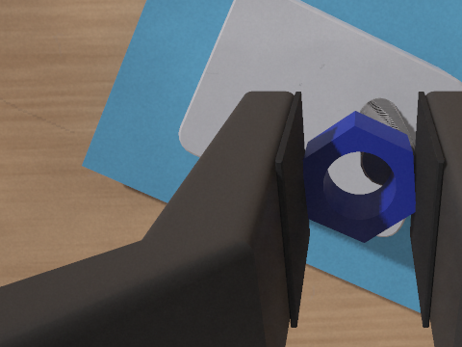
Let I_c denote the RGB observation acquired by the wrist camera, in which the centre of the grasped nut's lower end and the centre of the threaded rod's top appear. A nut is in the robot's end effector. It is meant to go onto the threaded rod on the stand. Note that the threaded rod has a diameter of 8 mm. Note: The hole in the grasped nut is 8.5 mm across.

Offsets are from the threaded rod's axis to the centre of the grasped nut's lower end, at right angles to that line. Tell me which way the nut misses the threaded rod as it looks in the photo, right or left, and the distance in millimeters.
Left, 4.0 millimeters

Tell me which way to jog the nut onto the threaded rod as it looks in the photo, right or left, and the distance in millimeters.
Right, 4.0 millimeters

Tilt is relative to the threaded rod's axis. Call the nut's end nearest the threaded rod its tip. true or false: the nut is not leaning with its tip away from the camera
true

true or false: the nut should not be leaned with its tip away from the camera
false
